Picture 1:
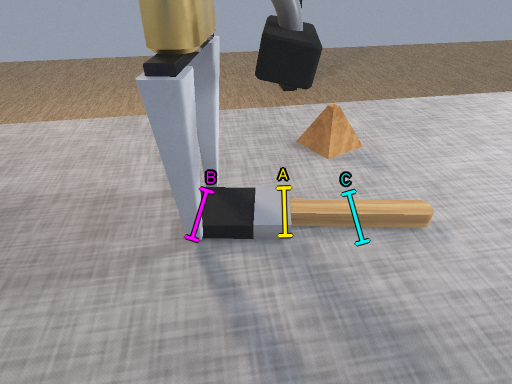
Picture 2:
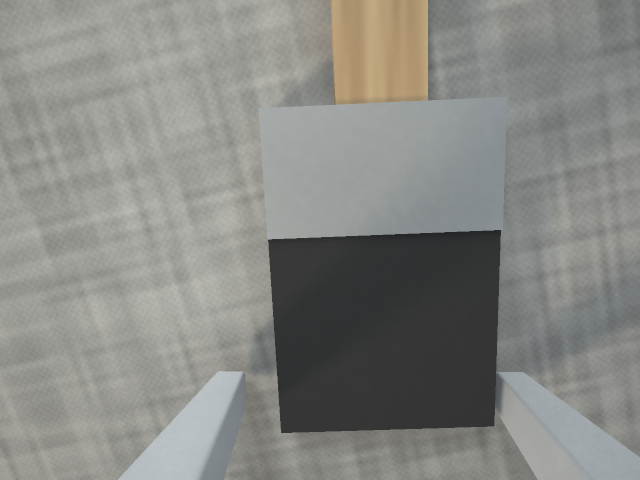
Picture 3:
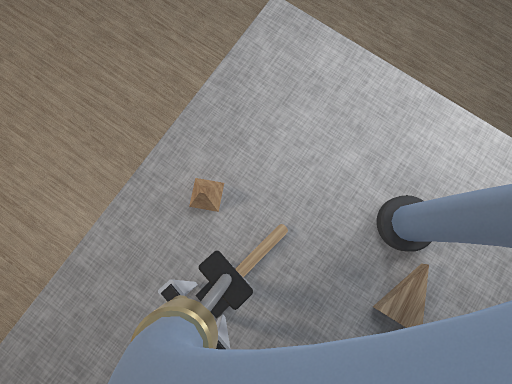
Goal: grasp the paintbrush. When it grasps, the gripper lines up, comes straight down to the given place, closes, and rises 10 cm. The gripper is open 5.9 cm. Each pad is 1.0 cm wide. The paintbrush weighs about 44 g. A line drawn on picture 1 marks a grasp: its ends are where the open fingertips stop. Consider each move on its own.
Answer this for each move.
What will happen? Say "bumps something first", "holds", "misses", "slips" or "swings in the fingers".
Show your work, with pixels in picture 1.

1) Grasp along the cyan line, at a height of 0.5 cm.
Open fingertips: (362, 242) and (348, 193)
Way in: clear.
The fingers overlap it by 0.7 cm from their tips.
Width at the pads: 1.7 cm
Once gripped, the pads press on it head-on.
Weight: about 44 g
Center of mass: (287, 211), 5.0 cm horizontally from the middle of where it's gripped
The pads can hold that.
Answer: holds

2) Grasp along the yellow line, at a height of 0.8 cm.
Open fingertips: (285, 235) and (283, 187)
Way in: clear.
The fingers overlap it by 0.5 cm from their tips.
Width at the pads: 4.7 cm
Once gripped, the pads press on it head-on.
Weight: about 44 g
Center of mass: (287, 211), 0.1 cm horizontally from the middle of where it's gripped
The pads can hold that.
Answer: holds
